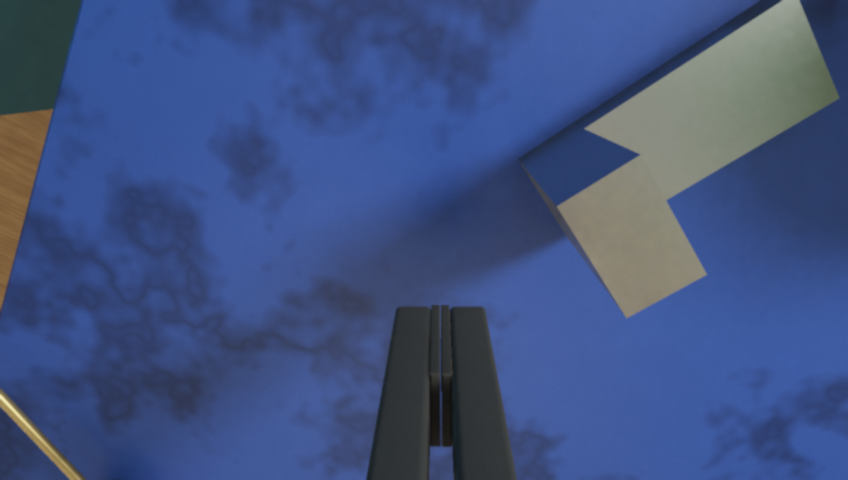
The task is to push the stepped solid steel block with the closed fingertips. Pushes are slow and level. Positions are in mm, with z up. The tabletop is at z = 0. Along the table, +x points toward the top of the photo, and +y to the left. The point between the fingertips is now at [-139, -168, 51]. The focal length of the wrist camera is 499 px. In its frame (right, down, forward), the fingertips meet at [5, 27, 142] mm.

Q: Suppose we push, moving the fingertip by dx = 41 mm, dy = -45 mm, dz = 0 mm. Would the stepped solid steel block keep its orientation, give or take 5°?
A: No.

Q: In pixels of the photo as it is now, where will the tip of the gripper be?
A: [619, 194]

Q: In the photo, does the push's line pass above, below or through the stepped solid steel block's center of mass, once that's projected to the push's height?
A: Above it

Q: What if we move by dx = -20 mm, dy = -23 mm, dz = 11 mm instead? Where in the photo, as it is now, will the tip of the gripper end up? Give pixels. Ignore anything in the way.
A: [524, 420]

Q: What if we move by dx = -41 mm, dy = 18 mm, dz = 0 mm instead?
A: [382, 449]

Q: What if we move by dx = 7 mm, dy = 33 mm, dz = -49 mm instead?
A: [352, 251]

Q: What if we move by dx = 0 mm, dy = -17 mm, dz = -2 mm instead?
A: [498, 333]

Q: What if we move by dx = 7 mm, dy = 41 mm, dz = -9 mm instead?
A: [303, 296]

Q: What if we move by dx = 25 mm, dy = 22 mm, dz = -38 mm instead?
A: [376, 211]

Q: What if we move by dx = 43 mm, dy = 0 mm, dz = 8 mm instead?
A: [442, 196]
